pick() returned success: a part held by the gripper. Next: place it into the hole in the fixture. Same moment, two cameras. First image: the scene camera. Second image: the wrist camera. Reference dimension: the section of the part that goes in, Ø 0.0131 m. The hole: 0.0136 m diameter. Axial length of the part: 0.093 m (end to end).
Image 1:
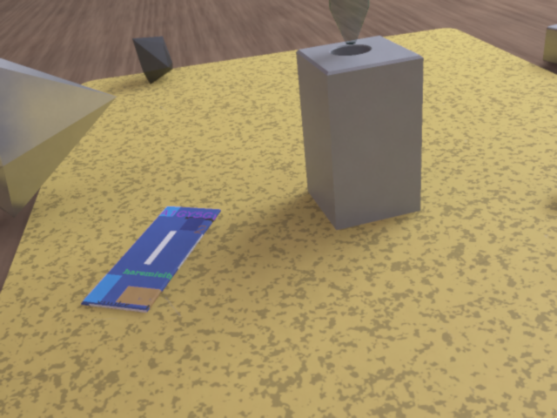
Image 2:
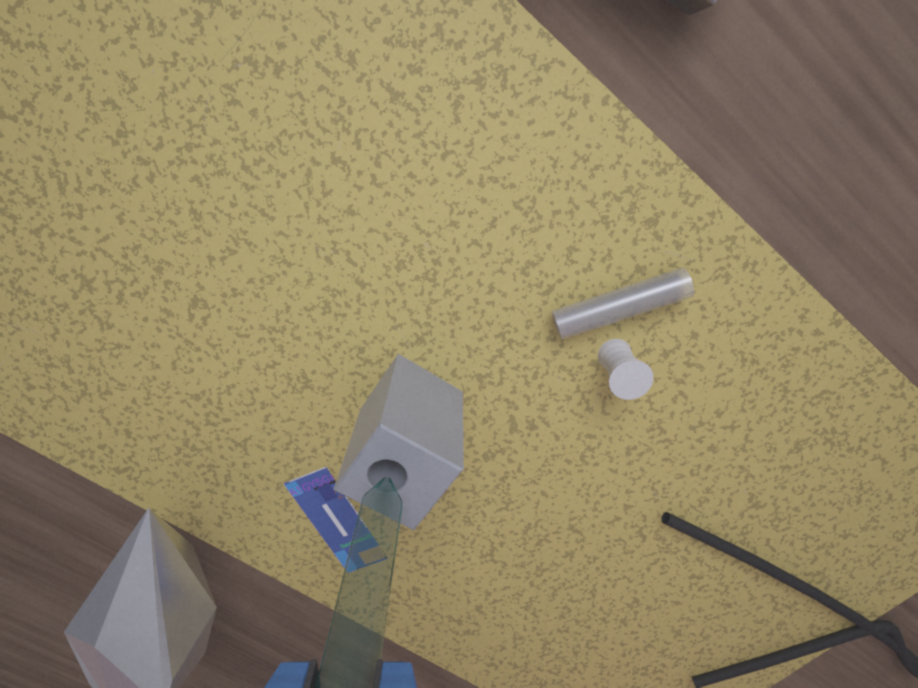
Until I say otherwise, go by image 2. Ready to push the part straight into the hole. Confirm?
Yes. It's lined up and straight, so slide it straight in.
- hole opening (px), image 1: (350, 49)
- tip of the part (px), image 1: (350, 43)
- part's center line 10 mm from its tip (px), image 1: (349, 12)
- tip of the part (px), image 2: (386, 480)
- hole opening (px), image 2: (387, 476)
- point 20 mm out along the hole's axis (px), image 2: (378, 517)
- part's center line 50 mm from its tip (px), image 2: (361, 606)
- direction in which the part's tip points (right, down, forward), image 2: [0.00, -0.40, 0.92]
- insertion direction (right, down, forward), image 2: [0.00, -0.40, 0.92]
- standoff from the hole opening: 2.2 mm
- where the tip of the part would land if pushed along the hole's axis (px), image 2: (387, 476)
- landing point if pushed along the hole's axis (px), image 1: (351, 49)
